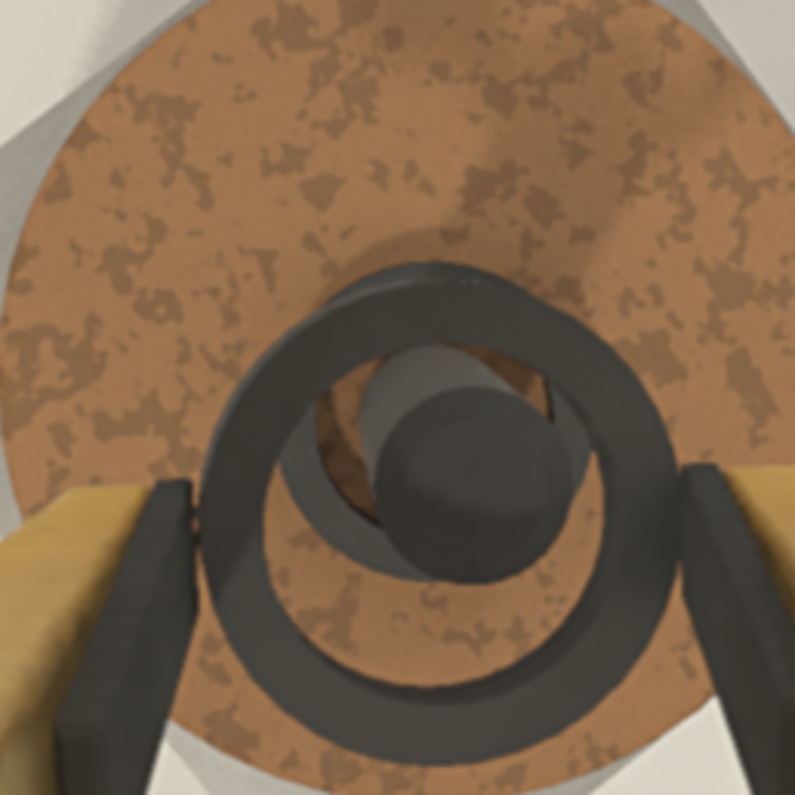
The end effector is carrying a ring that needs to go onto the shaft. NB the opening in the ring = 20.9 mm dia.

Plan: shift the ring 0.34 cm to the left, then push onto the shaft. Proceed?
No. That move goes the wrong way. Tilt the ring's rear end 5° to the left, pivoting on its leading end. Move the ring 0.34 cm to the right. Then push it straight on.
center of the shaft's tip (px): (476, 490)
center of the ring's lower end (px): (433, 513)
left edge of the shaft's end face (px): (405, 491)
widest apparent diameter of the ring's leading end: 470 px
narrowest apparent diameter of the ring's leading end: 456 px
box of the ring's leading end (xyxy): [196, 278, 660, 744]
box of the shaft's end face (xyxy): [405, 419, 546, 560]
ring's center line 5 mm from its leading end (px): (446, 524)
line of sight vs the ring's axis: 11°
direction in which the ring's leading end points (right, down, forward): [-0.19, -0.06, 0.98]
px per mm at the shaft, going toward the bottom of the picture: 15.3
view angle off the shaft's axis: 8°
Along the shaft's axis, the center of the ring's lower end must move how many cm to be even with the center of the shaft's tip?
Hard to tell when looking along the axis: about 0.00 to 1.40 cm. A look from the side would help.
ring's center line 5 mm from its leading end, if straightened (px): (438, 524)
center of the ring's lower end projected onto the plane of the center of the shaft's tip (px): (424, 491)
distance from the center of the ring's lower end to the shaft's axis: 0.34 cm
